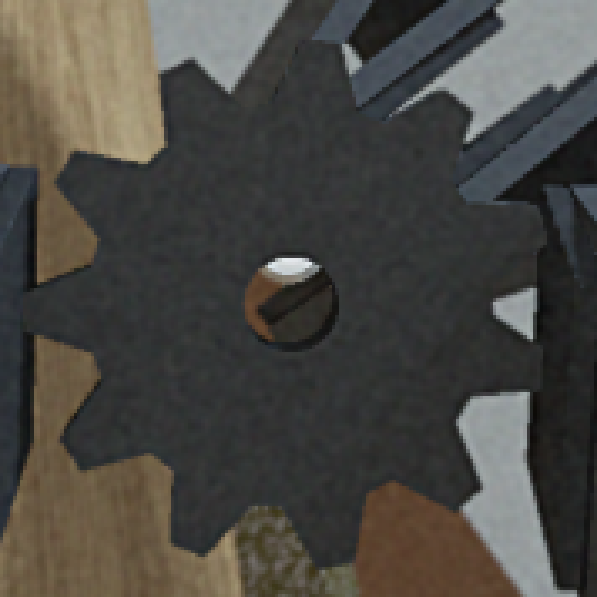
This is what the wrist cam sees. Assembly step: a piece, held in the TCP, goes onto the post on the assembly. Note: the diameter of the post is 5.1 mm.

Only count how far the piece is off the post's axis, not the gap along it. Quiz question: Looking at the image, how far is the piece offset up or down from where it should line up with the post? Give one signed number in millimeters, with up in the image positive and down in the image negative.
-2.8 mm
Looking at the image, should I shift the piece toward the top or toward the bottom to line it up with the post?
Shift it toward the top of the image.
